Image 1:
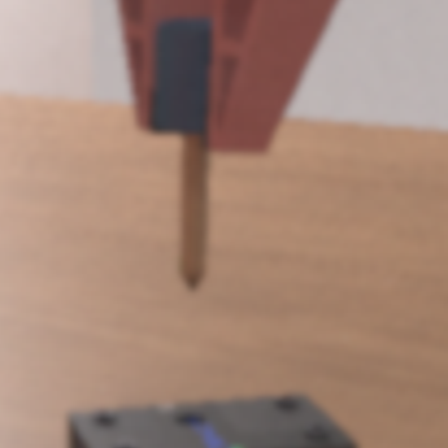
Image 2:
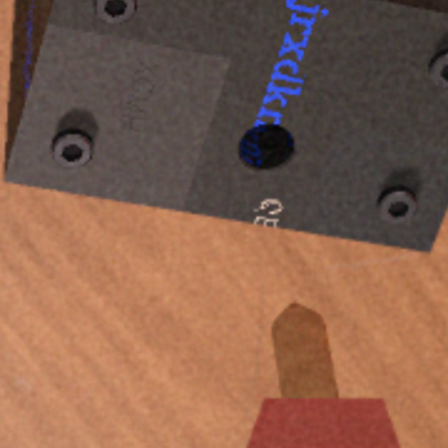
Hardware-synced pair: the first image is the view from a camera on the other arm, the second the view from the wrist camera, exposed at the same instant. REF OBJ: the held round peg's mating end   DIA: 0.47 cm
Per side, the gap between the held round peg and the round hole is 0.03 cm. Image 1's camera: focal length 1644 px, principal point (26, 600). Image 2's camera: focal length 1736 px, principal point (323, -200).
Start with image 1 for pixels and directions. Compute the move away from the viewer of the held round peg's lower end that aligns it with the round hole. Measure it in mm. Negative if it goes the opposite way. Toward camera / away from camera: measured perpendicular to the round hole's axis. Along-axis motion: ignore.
0
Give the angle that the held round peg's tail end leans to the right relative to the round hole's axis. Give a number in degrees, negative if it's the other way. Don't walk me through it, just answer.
0
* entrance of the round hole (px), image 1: (190, 419)
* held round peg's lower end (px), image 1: (192, 290)
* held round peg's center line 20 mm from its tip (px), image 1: (195, 170)
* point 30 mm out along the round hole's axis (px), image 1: (194, 249)
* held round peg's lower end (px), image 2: (294, 307)
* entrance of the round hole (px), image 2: (267, 147)
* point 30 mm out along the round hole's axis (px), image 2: (303, 362)
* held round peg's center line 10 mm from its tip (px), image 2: (308, 390)
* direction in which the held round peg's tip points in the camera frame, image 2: [-0.13, -0.41, 0.90]
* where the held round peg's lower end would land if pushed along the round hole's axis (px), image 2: (267, 148)
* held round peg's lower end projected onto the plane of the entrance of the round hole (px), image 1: (189, 419)
